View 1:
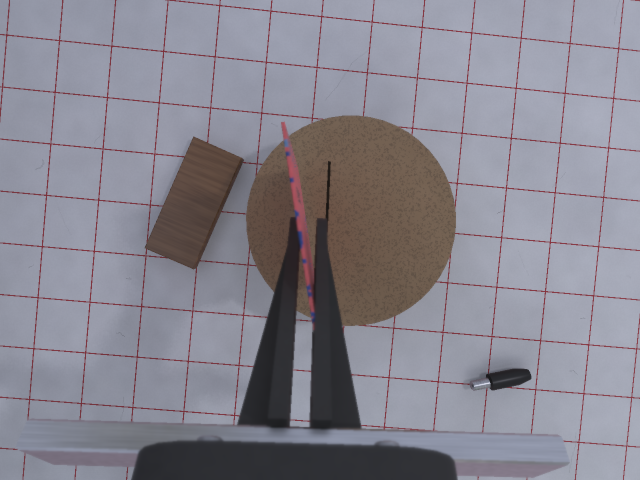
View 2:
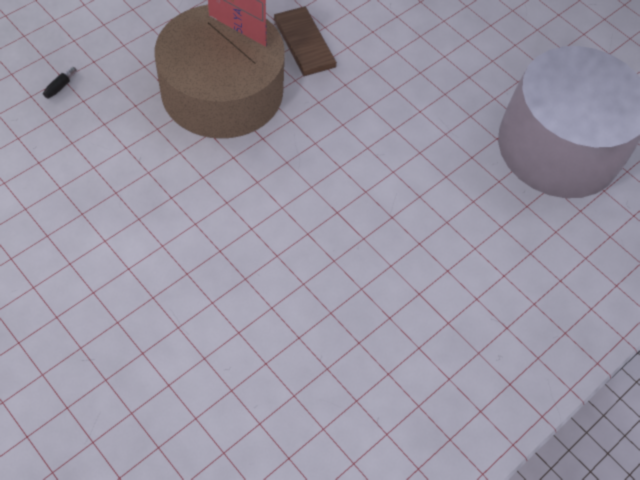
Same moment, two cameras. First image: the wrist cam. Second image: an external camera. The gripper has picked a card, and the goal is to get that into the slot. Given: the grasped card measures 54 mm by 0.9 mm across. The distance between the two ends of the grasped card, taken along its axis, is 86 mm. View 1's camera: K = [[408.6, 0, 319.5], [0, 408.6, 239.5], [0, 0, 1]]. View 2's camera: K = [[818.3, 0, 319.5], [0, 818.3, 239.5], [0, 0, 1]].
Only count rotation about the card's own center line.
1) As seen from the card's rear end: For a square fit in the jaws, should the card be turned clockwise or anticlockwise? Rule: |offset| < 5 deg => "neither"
clockwise
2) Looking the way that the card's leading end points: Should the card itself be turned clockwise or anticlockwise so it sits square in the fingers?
clockwise
